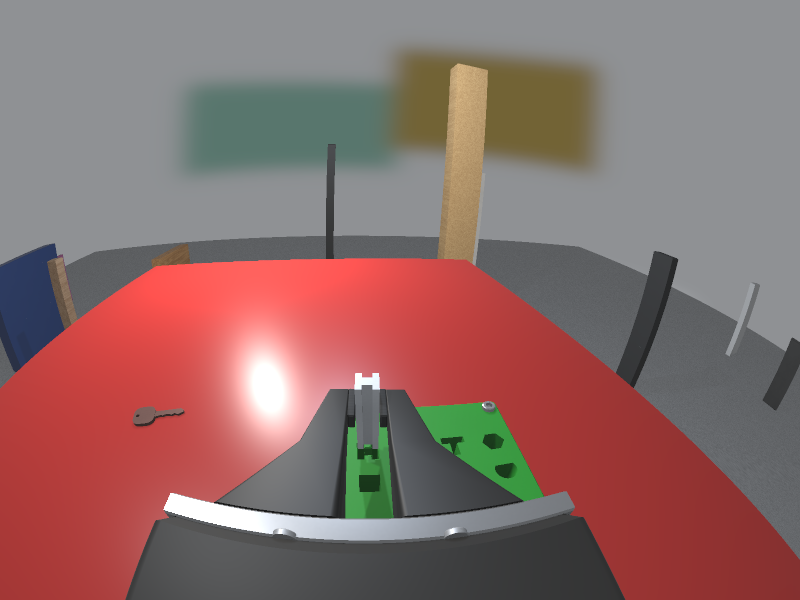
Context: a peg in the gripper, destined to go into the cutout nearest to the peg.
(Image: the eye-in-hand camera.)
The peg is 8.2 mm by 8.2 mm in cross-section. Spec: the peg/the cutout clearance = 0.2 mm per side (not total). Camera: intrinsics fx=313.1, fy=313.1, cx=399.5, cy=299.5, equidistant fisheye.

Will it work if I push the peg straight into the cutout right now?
Not yet. Tilt the peg's top 6 degrees away from the camera, pivoting on its tip. Then guide it straight in.
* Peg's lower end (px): (368, 440)
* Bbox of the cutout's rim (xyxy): [357, 443, 378, 458]
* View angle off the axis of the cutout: 40 degrees
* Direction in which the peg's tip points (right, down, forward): [-0.06, 0.88, 0.47]
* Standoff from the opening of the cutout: 7 mm
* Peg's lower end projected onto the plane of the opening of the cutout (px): (368, 451)
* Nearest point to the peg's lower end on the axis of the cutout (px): (368, 440)
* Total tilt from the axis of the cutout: 6 degrees
